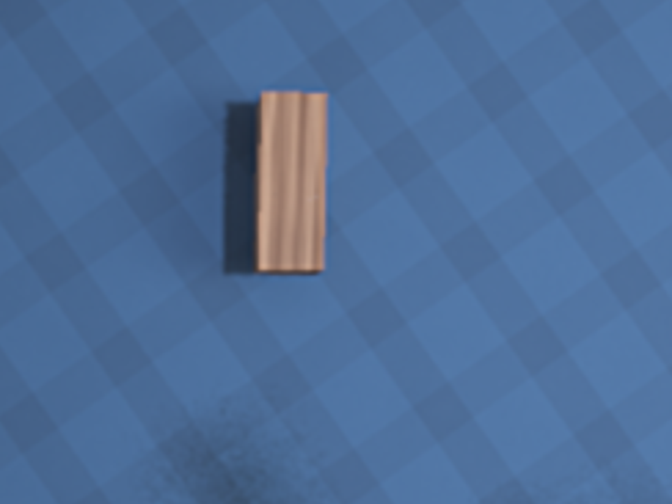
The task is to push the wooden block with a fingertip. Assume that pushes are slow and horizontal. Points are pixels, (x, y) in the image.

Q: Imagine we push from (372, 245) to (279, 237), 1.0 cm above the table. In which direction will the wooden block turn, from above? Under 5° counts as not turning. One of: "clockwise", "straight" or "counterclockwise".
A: clockwise
